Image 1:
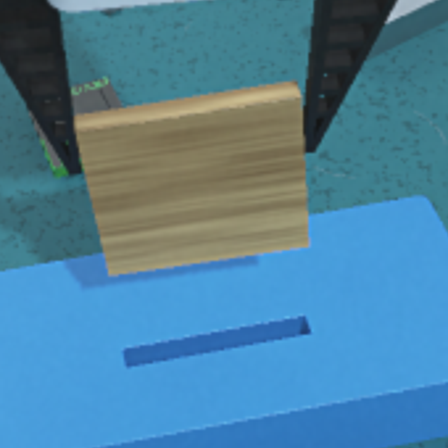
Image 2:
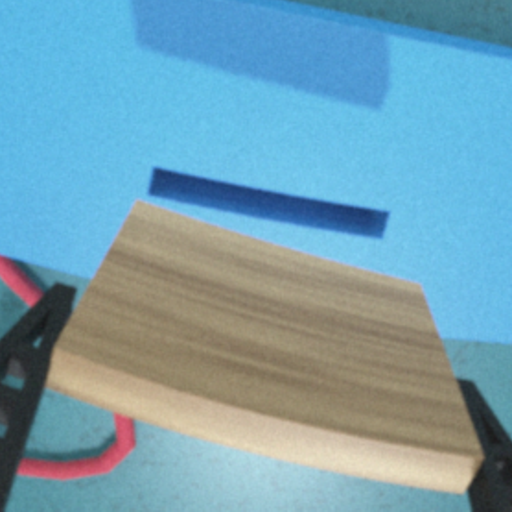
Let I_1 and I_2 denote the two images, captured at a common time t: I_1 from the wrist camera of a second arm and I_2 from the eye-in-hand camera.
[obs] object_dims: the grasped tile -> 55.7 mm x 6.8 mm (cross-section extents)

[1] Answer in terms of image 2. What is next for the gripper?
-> Swing the grasped tile's tail end 3° right, pivoting on its leading end. Turn it 6° counterclockwise, as seen from its tail end. Shift the grasped tile 3 mm farther from the camera. Then guide it straight in.
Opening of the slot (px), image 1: (216, 340)
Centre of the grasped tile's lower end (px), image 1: (207, 253)
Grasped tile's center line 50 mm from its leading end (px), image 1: (187, 116)
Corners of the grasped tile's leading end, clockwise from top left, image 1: (108, 258), (304, 229), (309, 247), (109, 276)
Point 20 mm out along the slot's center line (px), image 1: (213, 296)
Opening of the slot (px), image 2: (269, 205)
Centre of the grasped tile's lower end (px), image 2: (275, 260)
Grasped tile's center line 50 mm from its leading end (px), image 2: (268, 421)
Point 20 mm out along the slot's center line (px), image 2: (272, 240)
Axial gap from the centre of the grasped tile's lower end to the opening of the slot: 35 mm
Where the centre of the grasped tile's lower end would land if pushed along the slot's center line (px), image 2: (269, 194)
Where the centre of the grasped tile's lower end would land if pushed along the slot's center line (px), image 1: (212, 334)
